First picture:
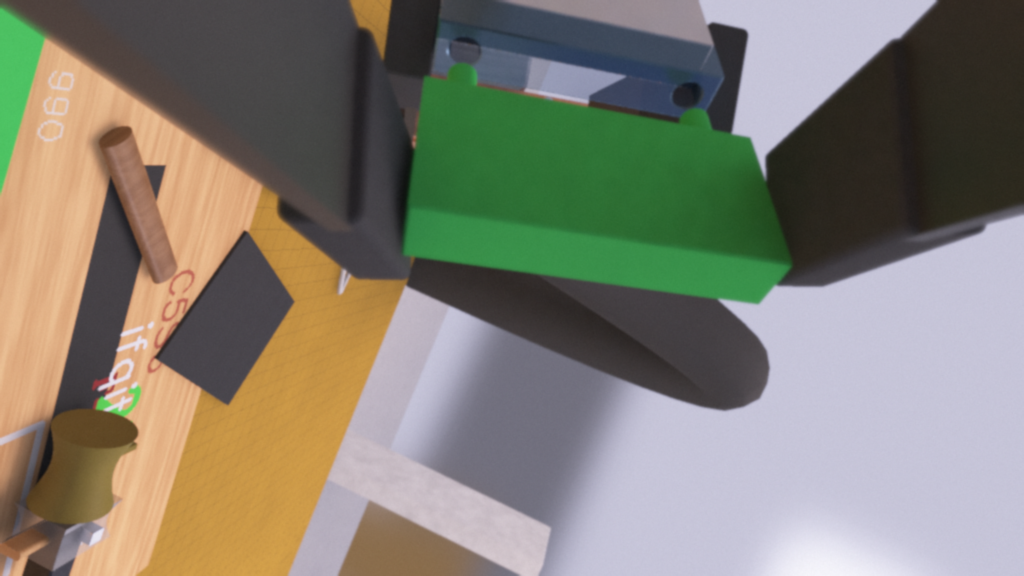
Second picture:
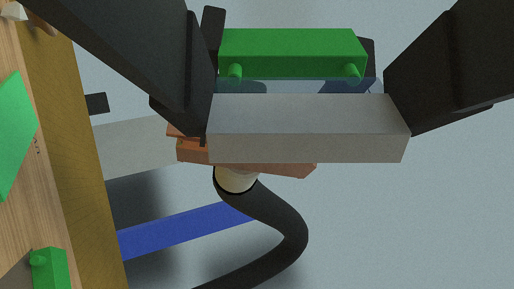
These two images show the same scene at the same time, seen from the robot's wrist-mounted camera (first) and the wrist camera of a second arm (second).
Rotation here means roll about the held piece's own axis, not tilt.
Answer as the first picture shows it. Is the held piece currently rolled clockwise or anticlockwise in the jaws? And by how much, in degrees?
12° clockwise
